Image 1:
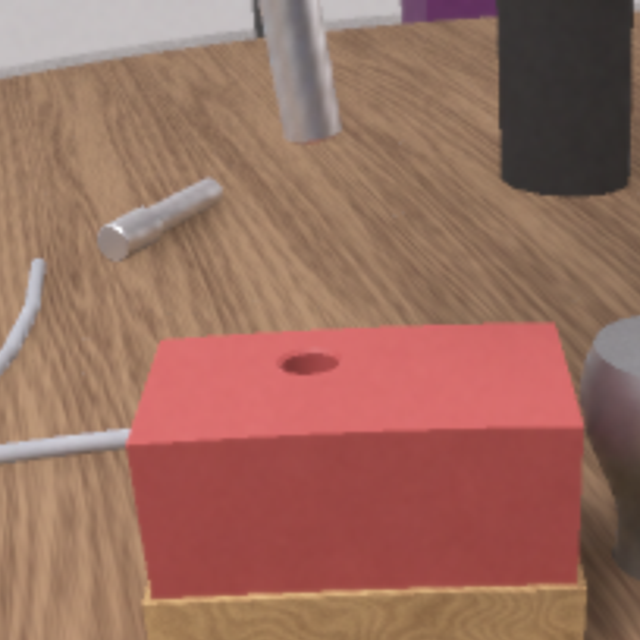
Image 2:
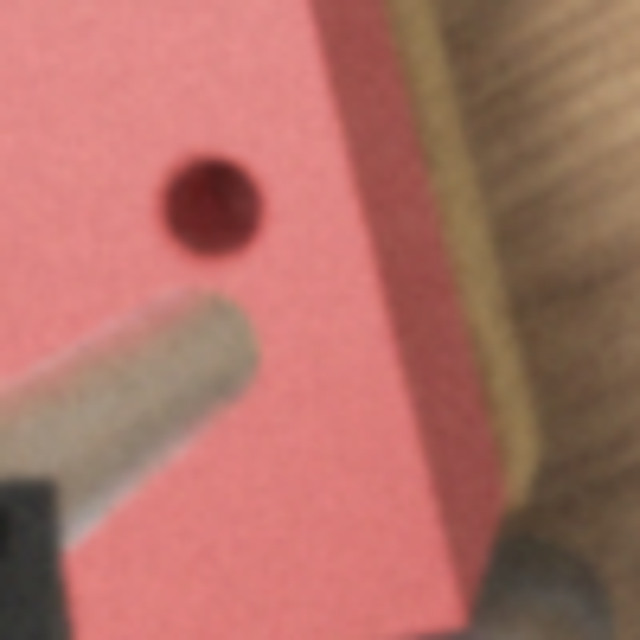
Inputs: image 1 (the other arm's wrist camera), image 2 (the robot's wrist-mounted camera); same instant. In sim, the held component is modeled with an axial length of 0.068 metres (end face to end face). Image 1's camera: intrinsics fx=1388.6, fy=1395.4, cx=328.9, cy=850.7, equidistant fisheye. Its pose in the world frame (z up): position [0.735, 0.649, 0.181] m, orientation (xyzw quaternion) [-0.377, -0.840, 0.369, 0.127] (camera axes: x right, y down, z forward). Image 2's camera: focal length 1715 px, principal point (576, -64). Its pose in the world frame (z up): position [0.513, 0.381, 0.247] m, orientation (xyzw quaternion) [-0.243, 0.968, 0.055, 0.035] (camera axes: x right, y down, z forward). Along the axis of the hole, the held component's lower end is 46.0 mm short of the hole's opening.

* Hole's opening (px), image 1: (309, 360)
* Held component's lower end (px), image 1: (313, 137)
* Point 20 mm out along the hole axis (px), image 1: (302, 274)
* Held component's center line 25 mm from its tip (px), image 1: (293, 23)
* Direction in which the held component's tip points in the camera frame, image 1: [0.16, 0.70, 0.70]
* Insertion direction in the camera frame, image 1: [0.07, 0.72, 0.70]
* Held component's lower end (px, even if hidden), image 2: (199, 350)
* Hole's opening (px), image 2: (210, 210)
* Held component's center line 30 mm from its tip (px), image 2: (52, 452)
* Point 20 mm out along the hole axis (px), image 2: (151, 258)
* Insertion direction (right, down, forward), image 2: [0.09, -0.09, 0.99]
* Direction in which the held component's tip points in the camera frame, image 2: [0.13, 0.00, 0.99]
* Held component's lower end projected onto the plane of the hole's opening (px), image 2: (325, 217)
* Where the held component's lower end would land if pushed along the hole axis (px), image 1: (328, 336)

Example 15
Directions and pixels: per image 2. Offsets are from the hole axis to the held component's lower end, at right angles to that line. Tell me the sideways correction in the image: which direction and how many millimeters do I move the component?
Left, 13.4 mm

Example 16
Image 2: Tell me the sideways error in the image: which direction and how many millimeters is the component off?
Right, 13.4 mm

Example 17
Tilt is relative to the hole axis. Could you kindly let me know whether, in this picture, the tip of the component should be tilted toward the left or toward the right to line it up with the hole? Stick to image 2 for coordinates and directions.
The tip should be tilted toward the left.

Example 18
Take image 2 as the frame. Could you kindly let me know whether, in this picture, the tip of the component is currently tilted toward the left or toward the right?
The tip is tilted toward the right.

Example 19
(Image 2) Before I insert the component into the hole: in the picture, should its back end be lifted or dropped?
Dropped

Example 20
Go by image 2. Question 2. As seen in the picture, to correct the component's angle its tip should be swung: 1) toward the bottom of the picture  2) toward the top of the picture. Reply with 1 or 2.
2

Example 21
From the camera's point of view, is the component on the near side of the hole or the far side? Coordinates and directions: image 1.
The far side.

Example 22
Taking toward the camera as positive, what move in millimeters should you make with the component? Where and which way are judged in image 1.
12.6 mm
